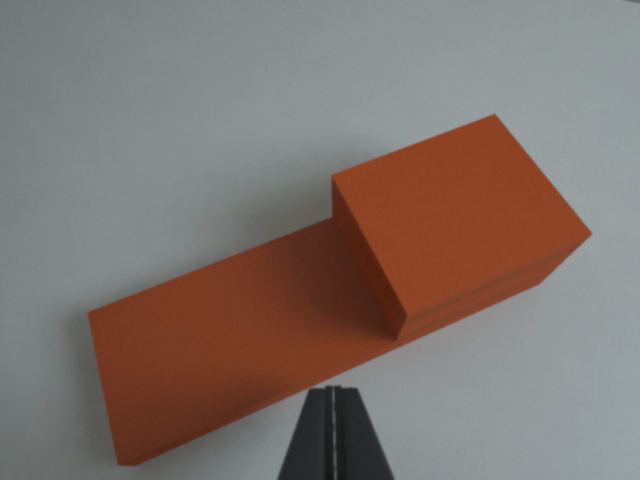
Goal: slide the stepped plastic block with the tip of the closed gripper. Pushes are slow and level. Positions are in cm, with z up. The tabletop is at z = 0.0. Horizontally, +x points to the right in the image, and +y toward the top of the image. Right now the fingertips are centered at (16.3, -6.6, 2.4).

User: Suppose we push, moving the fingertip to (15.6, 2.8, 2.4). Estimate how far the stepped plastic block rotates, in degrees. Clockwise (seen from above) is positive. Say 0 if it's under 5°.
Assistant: 0

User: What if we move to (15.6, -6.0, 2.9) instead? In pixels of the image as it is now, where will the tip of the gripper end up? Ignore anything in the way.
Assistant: (307, 375)
